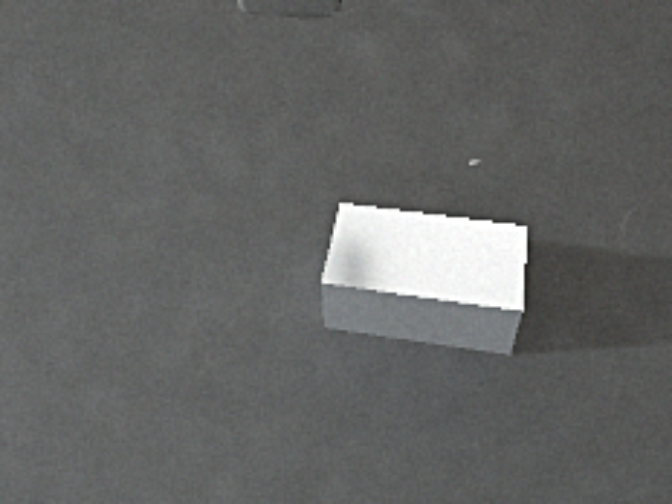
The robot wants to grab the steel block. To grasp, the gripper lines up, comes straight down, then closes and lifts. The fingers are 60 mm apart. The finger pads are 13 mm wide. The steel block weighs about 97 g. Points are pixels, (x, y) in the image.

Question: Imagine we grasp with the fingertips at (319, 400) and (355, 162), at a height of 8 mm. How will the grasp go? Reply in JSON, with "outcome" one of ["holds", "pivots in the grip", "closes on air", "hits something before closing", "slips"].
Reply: {"outcome": "holds"}
